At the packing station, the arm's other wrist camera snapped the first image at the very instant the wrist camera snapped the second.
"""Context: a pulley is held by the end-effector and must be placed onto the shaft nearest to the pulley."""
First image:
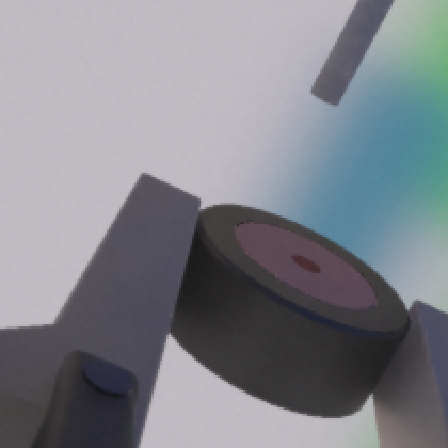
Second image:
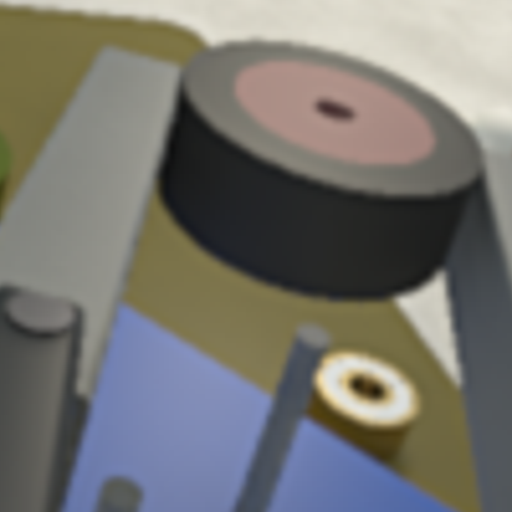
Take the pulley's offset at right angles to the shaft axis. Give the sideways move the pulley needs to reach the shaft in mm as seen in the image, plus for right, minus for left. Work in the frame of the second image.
+6.3 mm
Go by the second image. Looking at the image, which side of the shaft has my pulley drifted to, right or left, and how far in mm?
Left, 6.3 mm
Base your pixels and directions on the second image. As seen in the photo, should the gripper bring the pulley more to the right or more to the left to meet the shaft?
It should bring it more to the right.
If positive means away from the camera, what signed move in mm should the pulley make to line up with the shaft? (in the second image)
+9.4 mm
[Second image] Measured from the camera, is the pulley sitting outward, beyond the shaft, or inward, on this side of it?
Inward
